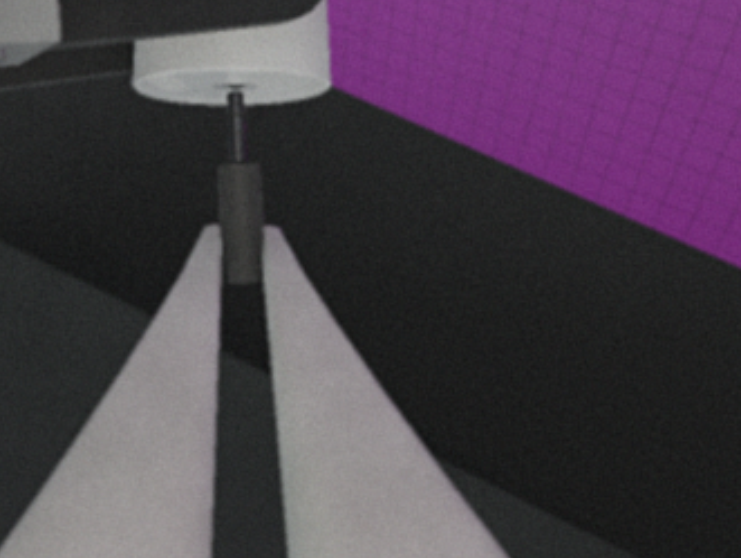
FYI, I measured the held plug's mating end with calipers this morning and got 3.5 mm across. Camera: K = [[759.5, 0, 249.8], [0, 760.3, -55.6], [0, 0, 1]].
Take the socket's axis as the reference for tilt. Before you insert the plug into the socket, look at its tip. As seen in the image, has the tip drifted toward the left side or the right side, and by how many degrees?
The left side, 3 degrees

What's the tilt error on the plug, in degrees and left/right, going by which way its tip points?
3° left

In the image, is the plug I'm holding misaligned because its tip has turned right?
No
